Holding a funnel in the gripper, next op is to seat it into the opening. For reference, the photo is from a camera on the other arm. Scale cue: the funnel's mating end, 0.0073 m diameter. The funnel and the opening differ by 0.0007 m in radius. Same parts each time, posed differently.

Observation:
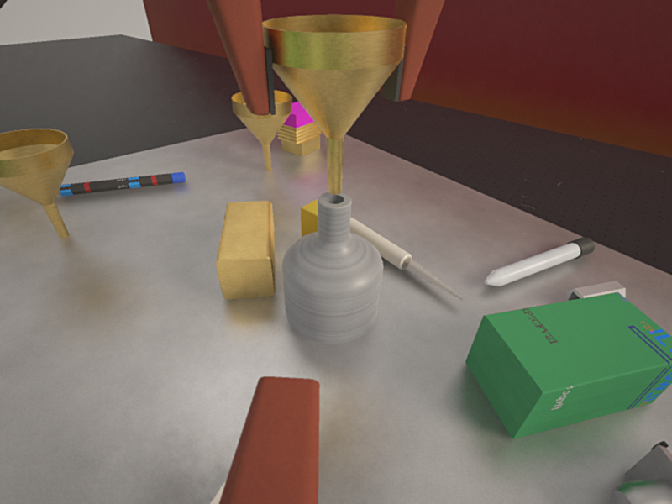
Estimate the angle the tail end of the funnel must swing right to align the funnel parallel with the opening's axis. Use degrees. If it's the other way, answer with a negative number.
2
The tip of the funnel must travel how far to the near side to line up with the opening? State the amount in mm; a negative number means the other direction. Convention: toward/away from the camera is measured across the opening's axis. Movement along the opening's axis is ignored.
2
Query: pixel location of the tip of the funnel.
[335, 191]
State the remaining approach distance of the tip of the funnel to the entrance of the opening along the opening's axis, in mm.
3 mm

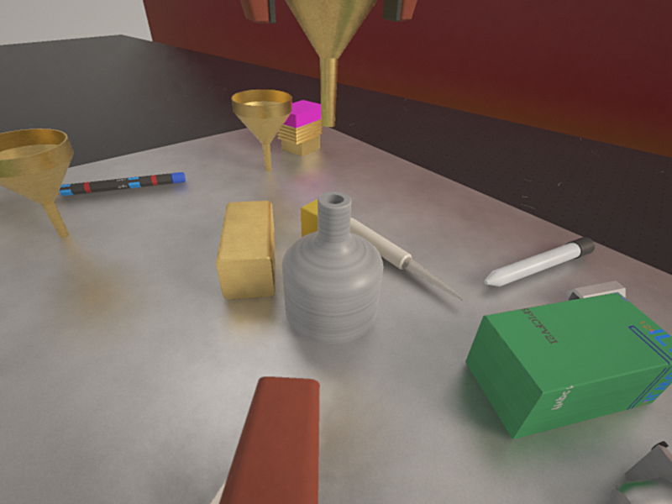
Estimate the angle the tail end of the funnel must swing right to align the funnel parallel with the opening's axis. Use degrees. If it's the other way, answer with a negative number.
0
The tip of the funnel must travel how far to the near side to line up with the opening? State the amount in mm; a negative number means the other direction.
11
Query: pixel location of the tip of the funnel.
[327, 125]
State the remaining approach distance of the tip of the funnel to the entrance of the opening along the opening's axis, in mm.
30 mm

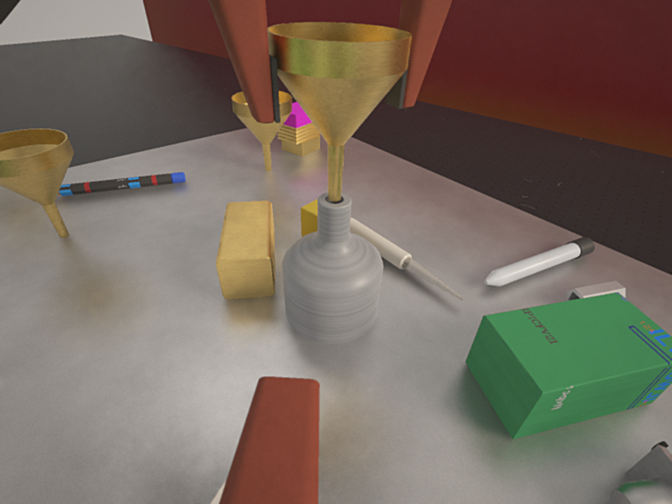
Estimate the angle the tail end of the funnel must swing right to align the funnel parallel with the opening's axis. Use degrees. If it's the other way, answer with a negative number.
0
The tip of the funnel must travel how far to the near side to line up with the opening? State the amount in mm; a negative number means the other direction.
0
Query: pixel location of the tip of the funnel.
[334, 198]
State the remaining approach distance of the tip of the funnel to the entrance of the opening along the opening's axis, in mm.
1 mm

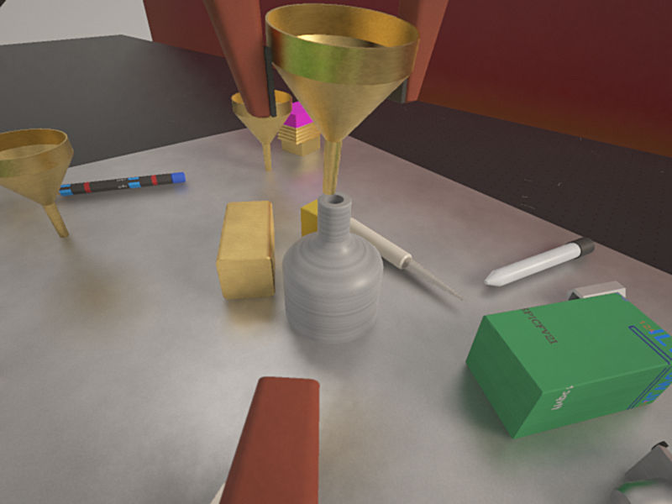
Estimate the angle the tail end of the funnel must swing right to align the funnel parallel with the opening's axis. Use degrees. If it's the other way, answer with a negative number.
-3
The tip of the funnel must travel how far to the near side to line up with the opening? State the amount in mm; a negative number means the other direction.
-1
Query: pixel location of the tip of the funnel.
[328, 191]
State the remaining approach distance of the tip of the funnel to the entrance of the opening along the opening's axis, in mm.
4 mm

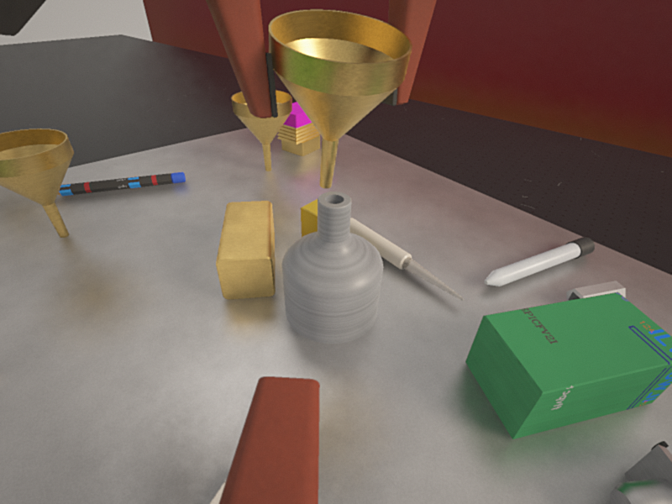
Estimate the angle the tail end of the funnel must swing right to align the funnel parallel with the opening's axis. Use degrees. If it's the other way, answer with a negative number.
-4
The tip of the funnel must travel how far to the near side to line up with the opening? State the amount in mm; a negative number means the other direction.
12
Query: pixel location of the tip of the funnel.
[325, 184]
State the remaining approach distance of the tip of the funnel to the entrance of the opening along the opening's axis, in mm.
1 mm

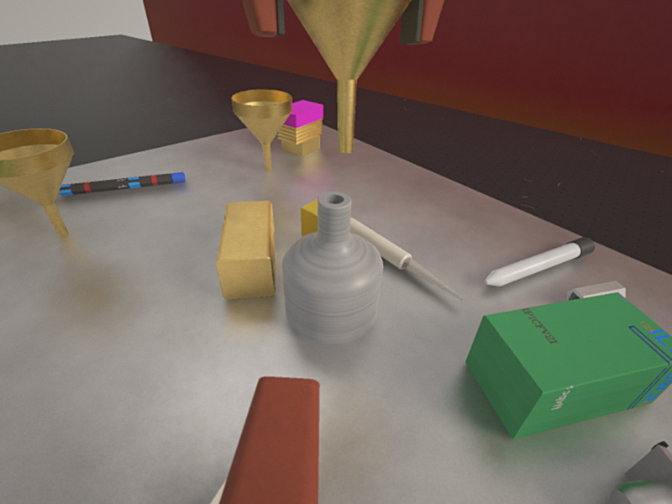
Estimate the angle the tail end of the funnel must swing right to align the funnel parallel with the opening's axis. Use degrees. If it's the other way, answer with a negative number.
1
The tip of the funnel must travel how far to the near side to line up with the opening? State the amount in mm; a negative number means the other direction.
-8
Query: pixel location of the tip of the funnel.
[345, 151]
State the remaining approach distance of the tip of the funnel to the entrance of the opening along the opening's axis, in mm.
26 mm
